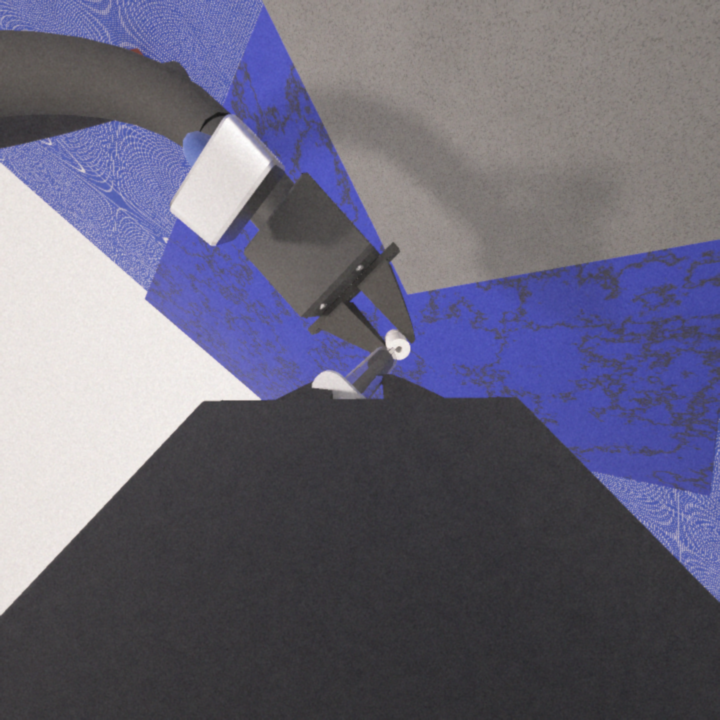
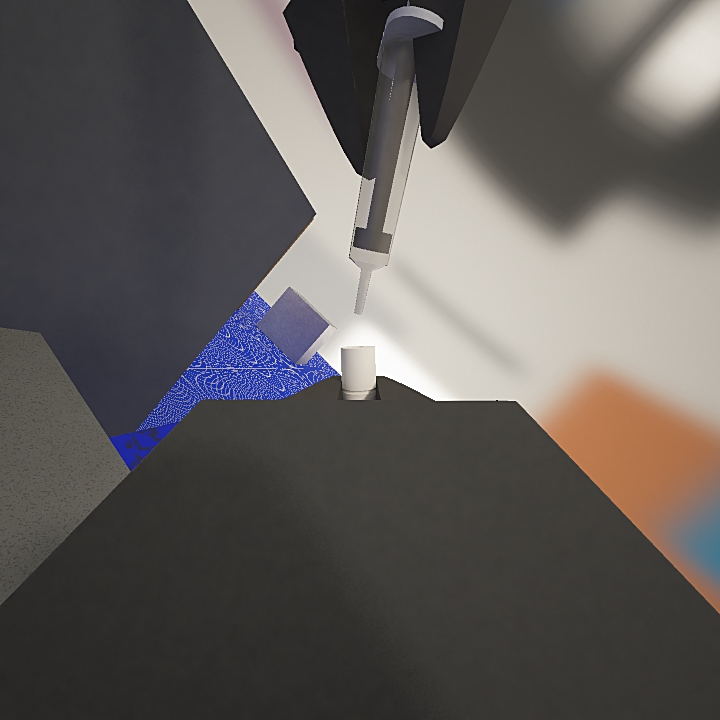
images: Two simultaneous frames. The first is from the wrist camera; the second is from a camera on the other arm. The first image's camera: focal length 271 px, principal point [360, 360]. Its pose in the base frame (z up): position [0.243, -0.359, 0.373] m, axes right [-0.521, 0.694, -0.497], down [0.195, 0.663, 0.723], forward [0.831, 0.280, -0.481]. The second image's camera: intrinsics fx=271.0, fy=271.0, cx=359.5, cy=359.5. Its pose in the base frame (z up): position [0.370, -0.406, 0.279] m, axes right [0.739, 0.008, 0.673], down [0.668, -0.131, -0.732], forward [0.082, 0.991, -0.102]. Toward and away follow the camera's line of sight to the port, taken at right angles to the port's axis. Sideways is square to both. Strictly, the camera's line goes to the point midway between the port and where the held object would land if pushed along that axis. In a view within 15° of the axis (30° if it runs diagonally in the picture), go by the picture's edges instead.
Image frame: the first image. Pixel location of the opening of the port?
[399, 349]

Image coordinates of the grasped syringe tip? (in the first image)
[393, 349]

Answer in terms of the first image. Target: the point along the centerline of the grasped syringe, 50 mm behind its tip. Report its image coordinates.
[364, 380]

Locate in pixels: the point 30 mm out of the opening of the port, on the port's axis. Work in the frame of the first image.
[406, 368]

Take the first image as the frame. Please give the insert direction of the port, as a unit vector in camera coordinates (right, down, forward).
[0.00, -0.38, 0.92]

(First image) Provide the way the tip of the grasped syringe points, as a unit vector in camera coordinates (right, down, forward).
[0.36, -0.31, 0.88]

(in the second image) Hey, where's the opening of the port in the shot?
[357, 346]

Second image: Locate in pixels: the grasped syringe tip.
[358, 313]

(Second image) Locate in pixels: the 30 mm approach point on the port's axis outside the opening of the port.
[355, 270]

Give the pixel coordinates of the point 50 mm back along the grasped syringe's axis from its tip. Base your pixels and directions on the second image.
[389, 151]

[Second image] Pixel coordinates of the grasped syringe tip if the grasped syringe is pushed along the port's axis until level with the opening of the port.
[359, 348]

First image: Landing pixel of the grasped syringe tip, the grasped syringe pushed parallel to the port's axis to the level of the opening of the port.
[390, 342]

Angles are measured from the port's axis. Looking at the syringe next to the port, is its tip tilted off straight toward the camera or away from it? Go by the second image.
Its tip is tilted off away from the camera.

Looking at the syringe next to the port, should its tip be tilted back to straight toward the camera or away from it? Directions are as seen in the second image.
Its tip should be tilted back toward the camera.

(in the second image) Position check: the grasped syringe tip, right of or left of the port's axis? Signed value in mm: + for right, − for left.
0.5

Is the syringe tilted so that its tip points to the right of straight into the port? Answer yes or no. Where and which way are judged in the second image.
no

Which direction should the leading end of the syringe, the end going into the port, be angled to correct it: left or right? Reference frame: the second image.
right

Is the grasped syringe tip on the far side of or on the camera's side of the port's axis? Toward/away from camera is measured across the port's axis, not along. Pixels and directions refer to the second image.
camera's side

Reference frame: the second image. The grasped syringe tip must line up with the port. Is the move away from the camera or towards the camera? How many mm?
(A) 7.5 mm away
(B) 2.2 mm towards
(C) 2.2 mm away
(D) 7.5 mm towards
A

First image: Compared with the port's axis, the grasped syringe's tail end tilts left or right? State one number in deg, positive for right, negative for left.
-18

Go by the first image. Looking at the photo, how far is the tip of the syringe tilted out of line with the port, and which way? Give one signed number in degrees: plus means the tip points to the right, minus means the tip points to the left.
18°
